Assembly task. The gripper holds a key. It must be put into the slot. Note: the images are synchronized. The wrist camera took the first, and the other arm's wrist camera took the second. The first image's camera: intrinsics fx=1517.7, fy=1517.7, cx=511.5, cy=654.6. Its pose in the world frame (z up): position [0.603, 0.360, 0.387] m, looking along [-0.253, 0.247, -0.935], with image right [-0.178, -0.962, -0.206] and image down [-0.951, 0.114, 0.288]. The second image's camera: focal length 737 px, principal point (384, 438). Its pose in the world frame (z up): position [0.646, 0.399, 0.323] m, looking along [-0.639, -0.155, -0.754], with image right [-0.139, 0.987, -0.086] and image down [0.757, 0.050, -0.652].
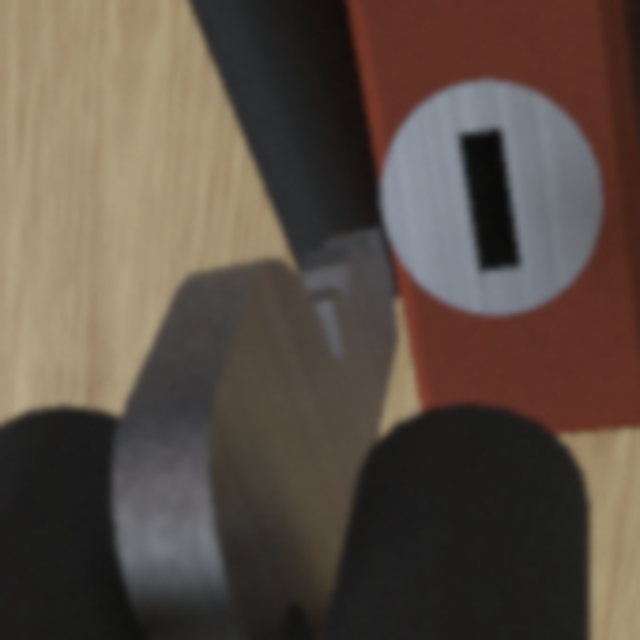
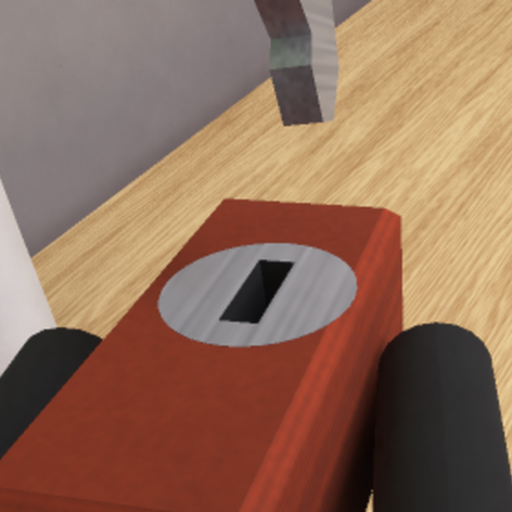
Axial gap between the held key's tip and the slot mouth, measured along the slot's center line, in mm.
11.6 mm

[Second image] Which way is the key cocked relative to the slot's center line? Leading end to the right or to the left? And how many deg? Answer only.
1 degree right

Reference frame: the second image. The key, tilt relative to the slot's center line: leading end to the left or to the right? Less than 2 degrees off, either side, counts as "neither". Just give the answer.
neither

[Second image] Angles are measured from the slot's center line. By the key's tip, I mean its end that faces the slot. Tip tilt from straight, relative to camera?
18° toward the camera.

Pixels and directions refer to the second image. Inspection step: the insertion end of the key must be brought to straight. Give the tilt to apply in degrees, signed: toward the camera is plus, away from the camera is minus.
-18°

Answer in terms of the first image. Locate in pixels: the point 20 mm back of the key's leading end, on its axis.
(315, 441)

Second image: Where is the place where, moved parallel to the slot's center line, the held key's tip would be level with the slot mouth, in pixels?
(325, 291)

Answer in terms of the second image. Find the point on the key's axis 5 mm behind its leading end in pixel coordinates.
(297, 29)

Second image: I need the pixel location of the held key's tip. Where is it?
(309, 123)

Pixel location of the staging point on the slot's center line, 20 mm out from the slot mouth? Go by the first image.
(401, 260)

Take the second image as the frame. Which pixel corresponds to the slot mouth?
(258, 290)

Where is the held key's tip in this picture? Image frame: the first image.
(364, 252)

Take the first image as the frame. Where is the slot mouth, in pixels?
(490, 201)

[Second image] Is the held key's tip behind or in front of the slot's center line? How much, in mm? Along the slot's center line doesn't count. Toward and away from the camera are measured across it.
1.2 mm in front

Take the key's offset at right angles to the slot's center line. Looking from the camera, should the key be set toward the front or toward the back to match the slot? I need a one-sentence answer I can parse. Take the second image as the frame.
It should be set toward the back.

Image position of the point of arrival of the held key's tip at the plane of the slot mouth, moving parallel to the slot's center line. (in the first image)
(418, 219)

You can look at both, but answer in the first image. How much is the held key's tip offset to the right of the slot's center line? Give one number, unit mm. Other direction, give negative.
-4.7
